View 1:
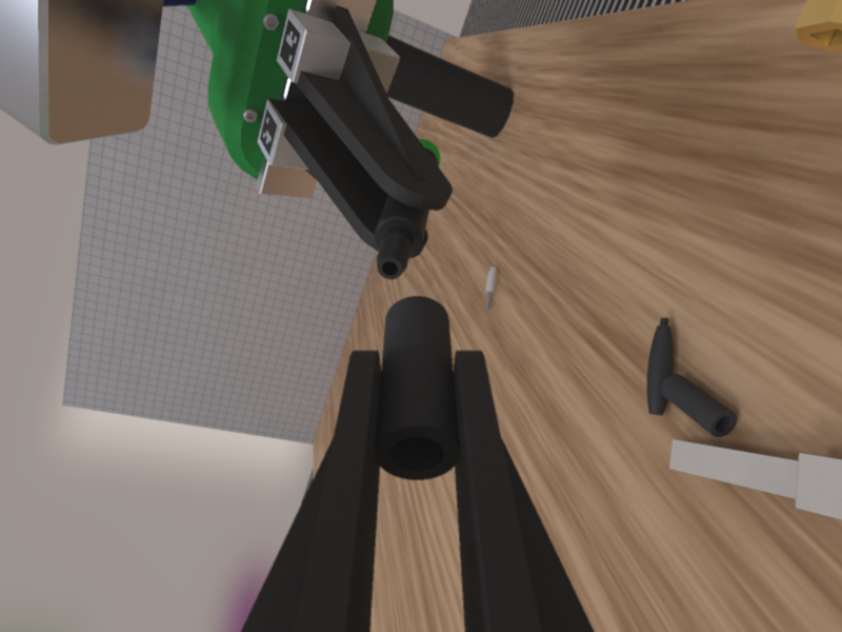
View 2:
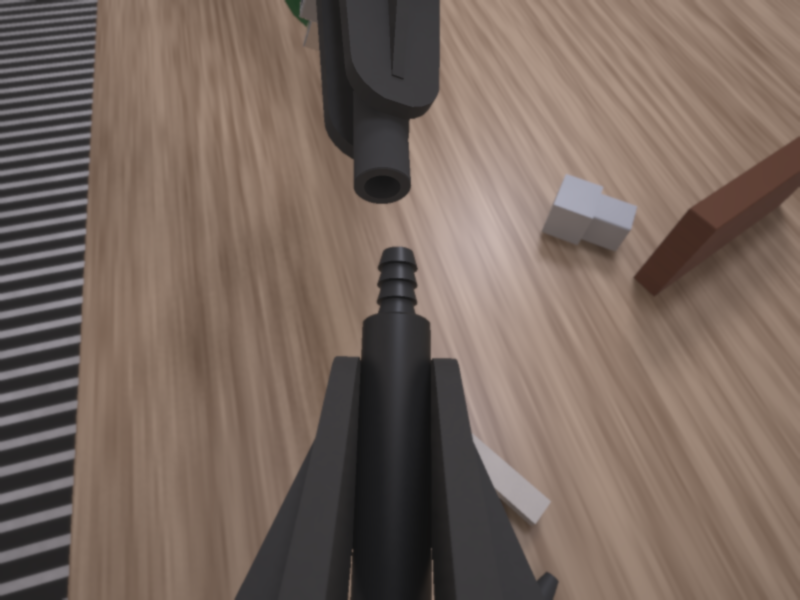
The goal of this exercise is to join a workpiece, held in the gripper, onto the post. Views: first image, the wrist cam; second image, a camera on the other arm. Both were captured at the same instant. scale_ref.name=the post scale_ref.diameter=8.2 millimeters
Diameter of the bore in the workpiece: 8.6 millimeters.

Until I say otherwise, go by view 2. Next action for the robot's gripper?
Swing the workpiece's tail end 3° to the right and 6° toward the viewer, pivoting on its leading end. Move the workpiece 3.8 mm to the right and 8.3 mm toward the viewer. Then push it straight on.
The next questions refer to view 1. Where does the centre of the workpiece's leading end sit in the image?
(417, 321)
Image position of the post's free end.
(389, 268)
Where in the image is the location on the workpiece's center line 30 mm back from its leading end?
(417, 430)
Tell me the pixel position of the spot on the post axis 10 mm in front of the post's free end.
(383, 291)
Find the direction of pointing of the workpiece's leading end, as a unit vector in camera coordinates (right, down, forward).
[-0.01, -0.60, 0.80]
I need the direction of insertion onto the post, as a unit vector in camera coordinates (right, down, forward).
[0.10, -0.60, 0.79]
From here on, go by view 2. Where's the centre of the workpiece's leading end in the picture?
(382, 187)
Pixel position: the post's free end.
(397, 253)
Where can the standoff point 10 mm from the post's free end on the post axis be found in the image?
(398, 210)
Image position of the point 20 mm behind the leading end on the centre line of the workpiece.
(380, 123)
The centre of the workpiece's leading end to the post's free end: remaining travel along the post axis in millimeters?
20.8 mm
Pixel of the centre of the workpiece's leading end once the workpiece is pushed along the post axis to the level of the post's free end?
(379, 268)
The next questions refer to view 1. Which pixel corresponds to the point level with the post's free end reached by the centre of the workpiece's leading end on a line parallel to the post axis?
(426, 269)
